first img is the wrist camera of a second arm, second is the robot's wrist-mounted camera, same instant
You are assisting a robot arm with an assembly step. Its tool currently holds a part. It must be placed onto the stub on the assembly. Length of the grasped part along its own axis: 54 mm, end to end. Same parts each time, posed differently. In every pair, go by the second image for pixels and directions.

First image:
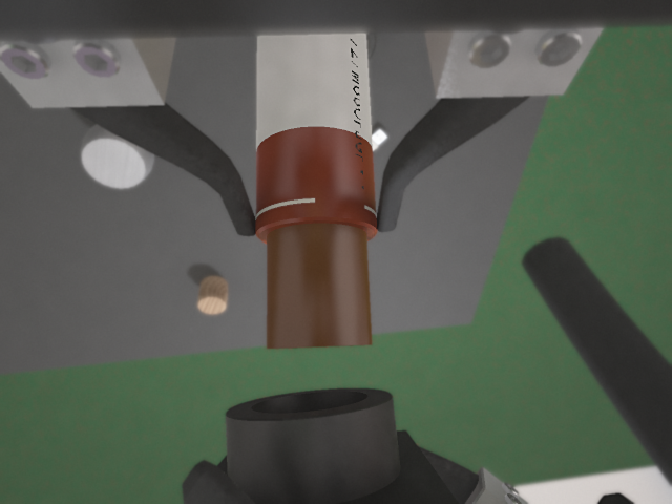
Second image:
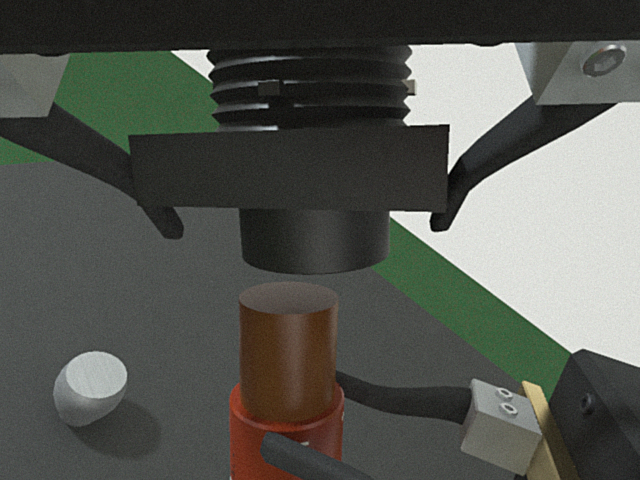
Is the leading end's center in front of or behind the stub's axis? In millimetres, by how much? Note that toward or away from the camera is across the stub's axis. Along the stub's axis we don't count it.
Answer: Behind, 0.1 mm
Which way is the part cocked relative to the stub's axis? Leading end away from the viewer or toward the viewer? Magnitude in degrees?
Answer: Away, 2°
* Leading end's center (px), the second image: [316, 252]
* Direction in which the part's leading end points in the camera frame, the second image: [0.02, 0.97, 0.24]

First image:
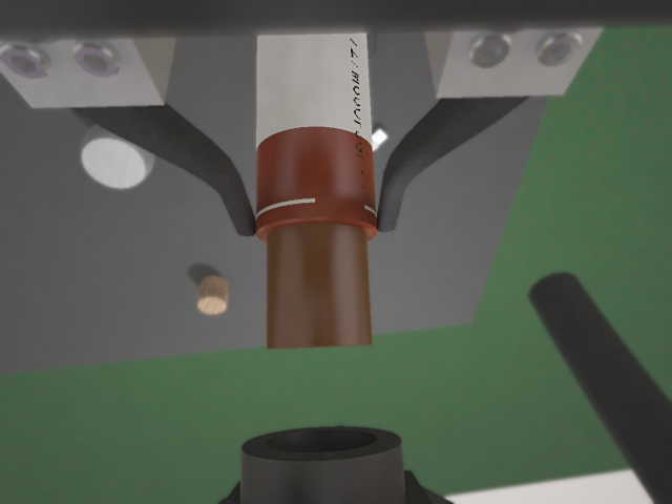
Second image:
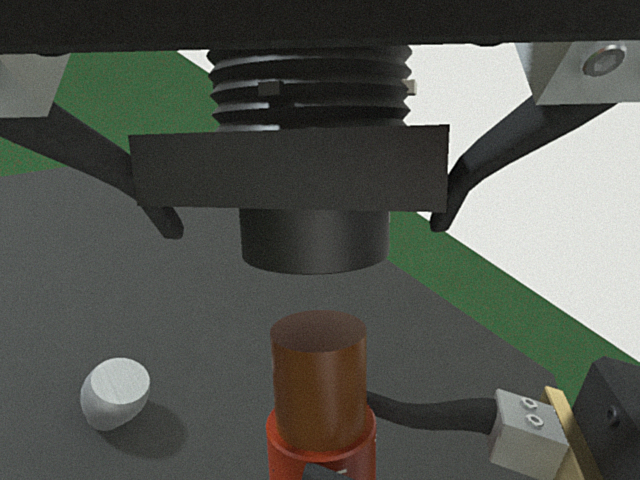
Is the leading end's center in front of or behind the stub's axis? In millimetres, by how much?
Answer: 0.0 mm
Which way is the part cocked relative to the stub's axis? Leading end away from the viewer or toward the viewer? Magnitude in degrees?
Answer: 0°
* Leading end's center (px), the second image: [316, 252]
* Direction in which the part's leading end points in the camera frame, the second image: [0.02, 0.97, 0.24]

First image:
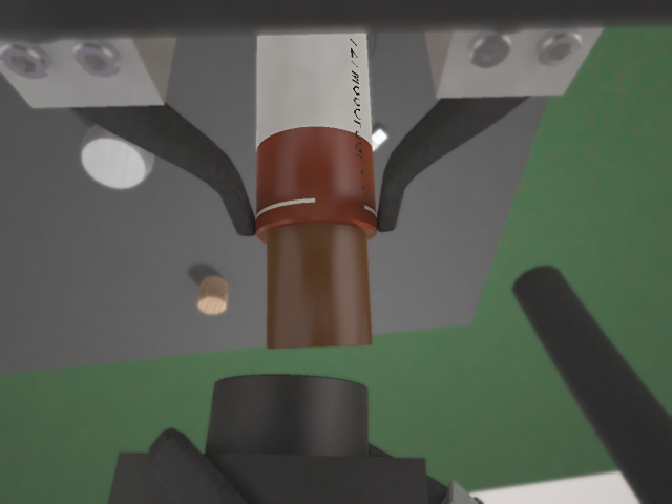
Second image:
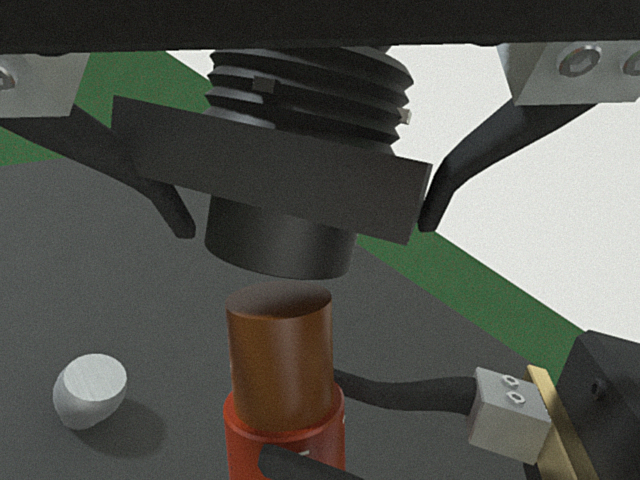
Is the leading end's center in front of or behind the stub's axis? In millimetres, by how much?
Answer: Behind, 6.6 mm
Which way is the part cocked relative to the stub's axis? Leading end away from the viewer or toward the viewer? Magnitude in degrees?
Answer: Away, 2°
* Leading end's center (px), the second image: [278, 253]
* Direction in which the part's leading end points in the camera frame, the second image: [-0.21, 0.95, 0.23]

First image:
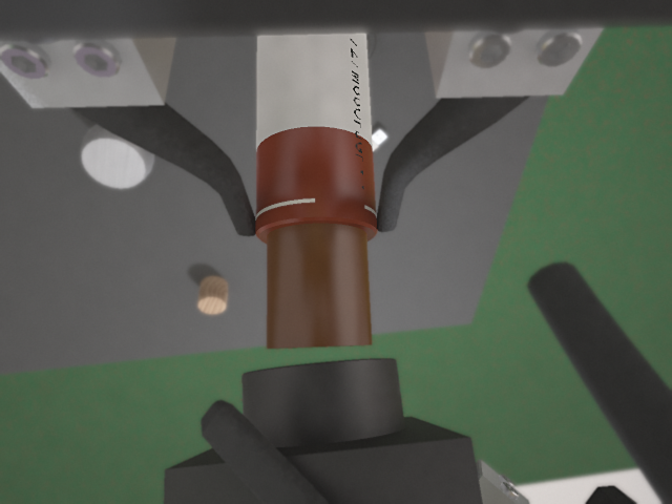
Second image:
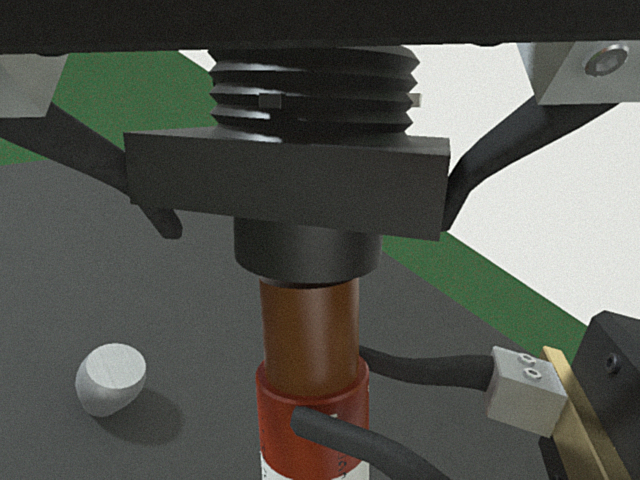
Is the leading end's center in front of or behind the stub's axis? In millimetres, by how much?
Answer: Behind, 0.1 mm
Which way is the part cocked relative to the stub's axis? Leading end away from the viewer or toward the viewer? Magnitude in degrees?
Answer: Away, 5°
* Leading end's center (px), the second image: [308, 254]
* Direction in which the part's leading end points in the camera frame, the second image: [-0.04, 0.95, 0.31]
